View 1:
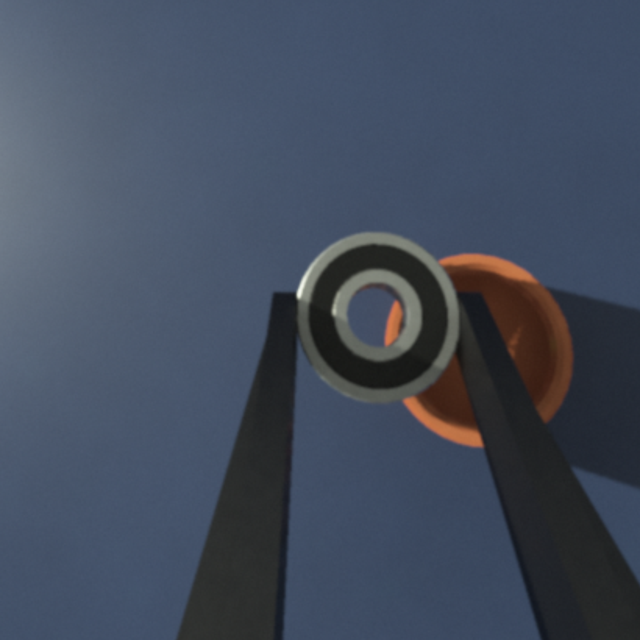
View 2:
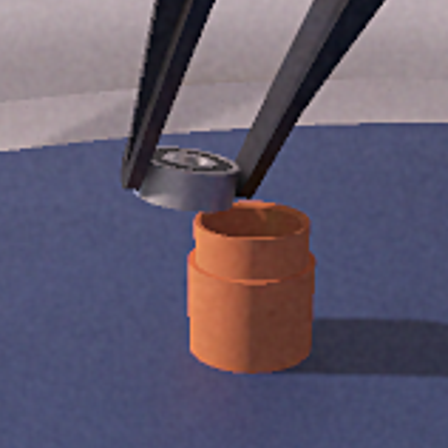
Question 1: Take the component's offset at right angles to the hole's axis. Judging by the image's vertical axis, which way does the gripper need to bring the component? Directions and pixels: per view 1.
Down
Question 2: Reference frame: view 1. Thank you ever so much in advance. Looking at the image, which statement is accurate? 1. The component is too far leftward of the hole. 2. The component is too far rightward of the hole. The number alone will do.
1
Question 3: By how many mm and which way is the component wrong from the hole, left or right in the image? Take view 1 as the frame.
18.4 mm left
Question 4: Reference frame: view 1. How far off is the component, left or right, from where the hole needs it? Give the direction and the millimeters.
18.4 mm left
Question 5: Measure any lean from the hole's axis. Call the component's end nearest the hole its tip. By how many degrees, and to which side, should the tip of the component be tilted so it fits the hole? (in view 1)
10.0° to the right
